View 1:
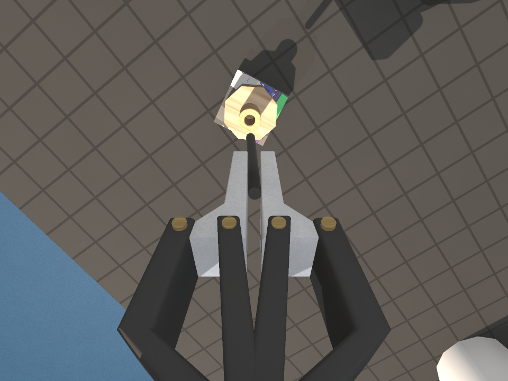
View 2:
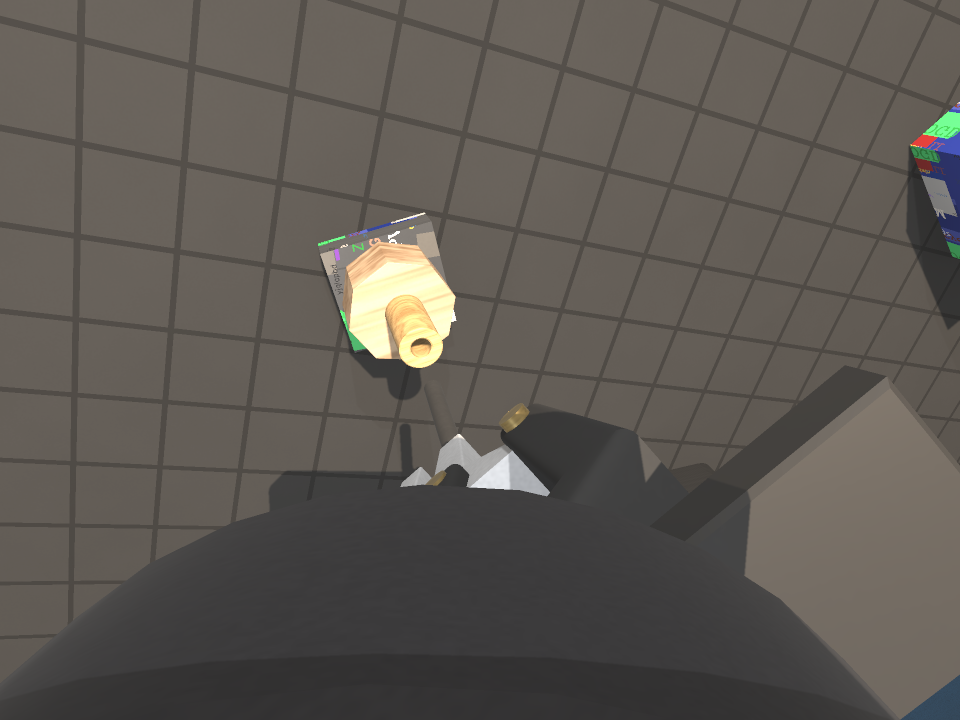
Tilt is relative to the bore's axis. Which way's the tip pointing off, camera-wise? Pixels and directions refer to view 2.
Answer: Away from the camera.
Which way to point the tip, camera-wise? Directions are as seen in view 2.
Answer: Toward the camera.
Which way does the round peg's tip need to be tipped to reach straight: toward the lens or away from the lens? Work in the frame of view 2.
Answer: Toward the lens, by 4°.
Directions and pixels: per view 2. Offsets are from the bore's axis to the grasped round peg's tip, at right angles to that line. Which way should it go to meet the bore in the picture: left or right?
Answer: Right
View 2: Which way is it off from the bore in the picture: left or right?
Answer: Left
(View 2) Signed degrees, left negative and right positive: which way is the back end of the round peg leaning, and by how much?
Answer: -3°
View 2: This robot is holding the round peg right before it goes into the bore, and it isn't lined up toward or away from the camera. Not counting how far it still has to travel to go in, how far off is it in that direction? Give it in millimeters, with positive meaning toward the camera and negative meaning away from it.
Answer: +3.9 mm
